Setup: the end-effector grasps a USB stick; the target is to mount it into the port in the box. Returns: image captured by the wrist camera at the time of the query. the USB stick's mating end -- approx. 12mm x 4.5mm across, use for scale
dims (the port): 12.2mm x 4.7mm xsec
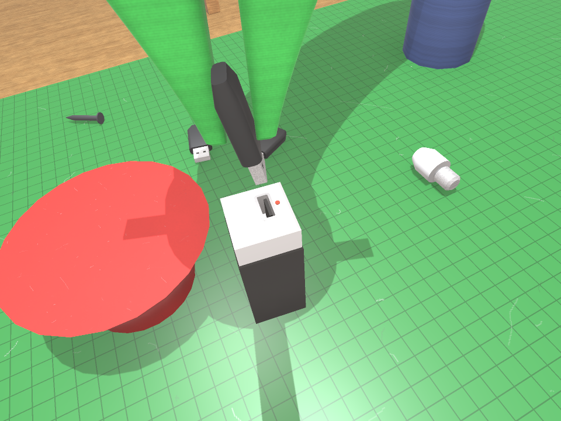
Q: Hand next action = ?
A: Swing the USB stick's upper end 10 degrees to the right, pivoting on its tip. Roll it 11 degrees anticlockwise, as seen from its upper end. Then push it straight in.
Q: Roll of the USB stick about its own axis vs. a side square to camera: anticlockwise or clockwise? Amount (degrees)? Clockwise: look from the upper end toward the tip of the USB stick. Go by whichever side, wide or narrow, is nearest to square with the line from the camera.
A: clockwise, 12 degrees
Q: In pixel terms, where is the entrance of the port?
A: (265, 206)
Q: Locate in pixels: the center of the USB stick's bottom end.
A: (260, 172)
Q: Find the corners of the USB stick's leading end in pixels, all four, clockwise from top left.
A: (253, 162), (264, 159), (267, 182), (255, 185)
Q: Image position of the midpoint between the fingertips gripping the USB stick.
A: (241, 139)
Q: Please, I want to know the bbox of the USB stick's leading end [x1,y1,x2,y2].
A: [253, 159, 267, 185]
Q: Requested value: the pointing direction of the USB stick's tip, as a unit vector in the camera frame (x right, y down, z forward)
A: [0.23, 0.57, 0.78]
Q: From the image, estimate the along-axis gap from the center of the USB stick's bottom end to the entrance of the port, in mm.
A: 19.6 mm
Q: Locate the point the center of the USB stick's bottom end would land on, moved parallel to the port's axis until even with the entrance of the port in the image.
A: (265, 206)
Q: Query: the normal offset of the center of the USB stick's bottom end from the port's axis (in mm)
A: 0.1 mm
